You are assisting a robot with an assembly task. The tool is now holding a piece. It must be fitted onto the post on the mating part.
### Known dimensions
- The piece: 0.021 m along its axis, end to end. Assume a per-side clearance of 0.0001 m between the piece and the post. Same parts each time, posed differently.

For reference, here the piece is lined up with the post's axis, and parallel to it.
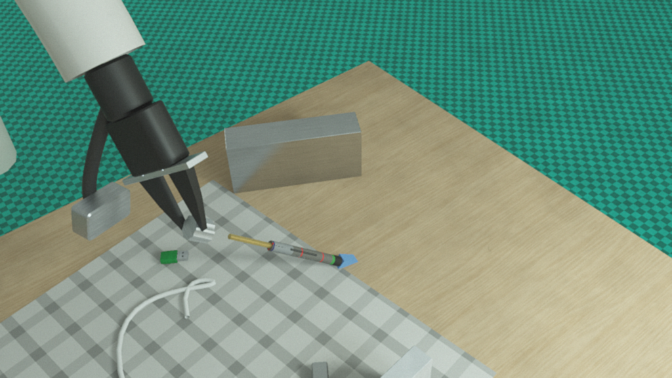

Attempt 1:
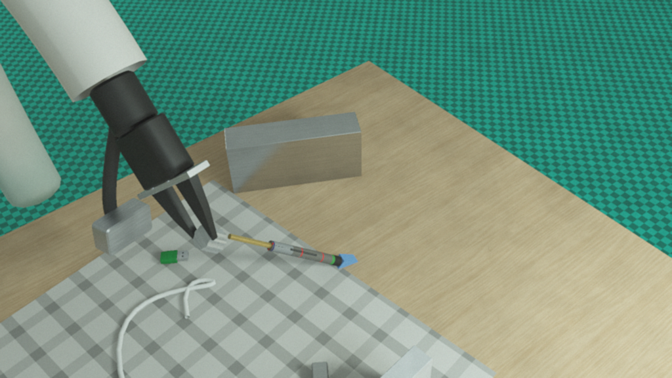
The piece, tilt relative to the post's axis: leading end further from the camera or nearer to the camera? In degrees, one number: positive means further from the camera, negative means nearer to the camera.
8

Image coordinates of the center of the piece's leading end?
(218,241)

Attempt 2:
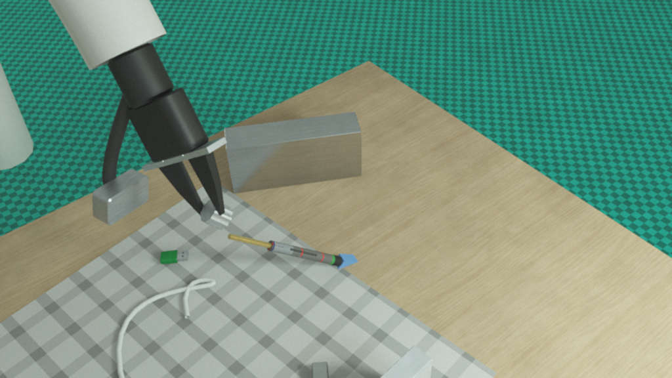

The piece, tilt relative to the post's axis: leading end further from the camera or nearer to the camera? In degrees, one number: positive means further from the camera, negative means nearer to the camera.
-2

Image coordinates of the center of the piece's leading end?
(225,218)

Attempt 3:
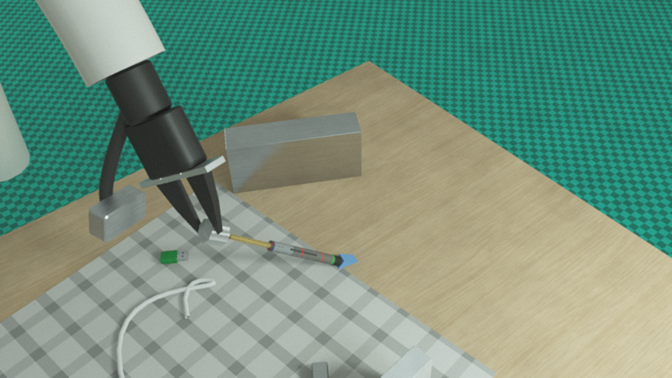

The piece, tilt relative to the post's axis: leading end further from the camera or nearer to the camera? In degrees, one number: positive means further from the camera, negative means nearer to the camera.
0

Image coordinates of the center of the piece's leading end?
(223,233)

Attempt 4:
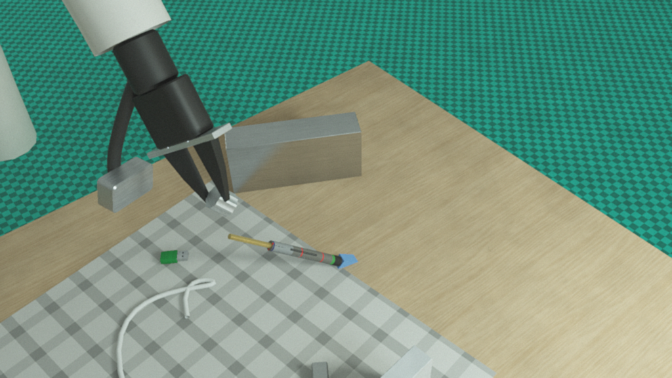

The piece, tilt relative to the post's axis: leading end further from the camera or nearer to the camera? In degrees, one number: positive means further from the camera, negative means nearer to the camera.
-3

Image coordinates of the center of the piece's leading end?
(229,205)

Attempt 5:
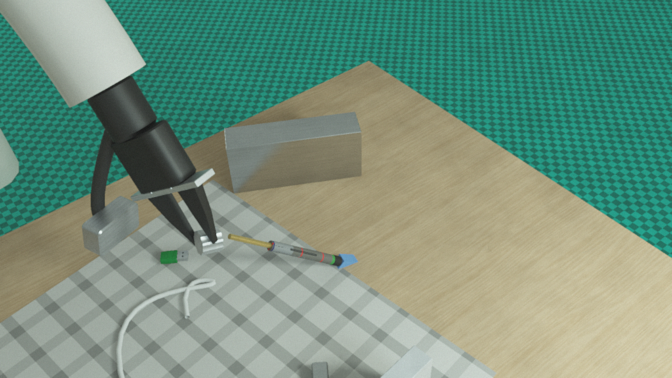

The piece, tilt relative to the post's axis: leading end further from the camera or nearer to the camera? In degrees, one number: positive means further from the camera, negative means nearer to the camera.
-13

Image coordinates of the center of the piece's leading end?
(218,238)

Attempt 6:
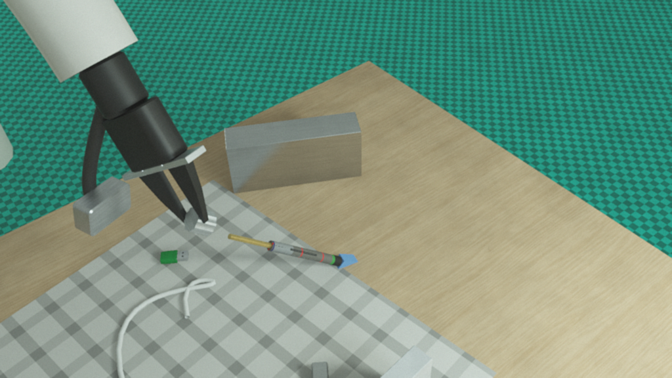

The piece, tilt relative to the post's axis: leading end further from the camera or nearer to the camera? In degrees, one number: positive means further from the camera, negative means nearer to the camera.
0

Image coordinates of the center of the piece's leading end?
(209,223)

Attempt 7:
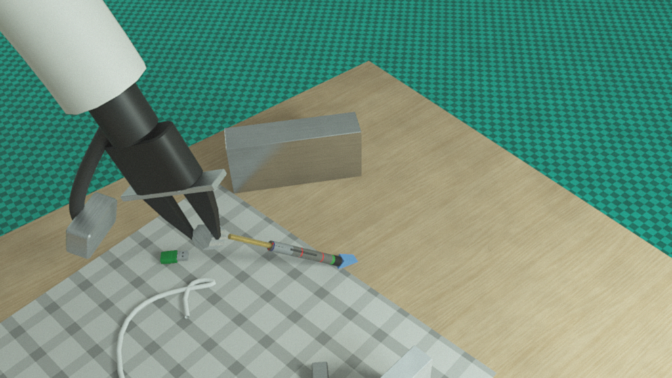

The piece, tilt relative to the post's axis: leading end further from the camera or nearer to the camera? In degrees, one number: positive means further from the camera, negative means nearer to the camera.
16

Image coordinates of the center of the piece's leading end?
(216,236)
